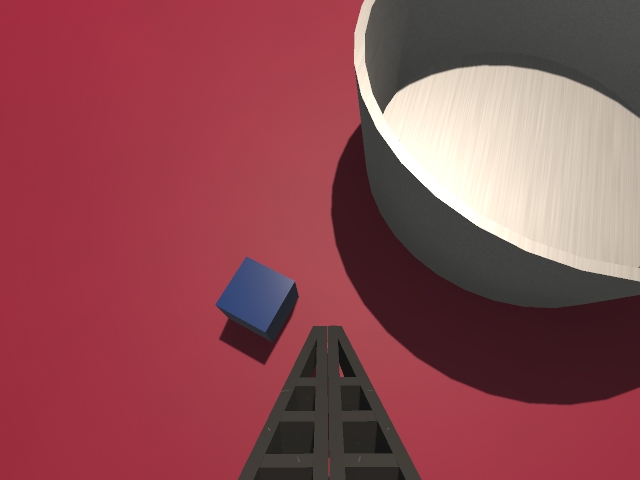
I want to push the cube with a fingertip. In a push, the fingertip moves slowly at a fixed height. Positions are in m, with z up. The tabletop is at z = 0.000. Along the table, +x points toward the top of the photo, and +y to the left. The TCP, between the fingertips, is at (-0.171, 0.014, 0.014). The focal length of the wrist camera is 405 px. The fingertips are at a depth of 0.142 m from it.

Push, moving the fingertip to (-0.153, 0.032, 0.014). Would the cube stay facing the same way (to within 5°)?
No

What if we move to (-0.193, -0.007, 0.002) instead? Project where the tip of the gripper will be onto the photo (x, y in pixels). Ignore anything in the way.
(384, 403)
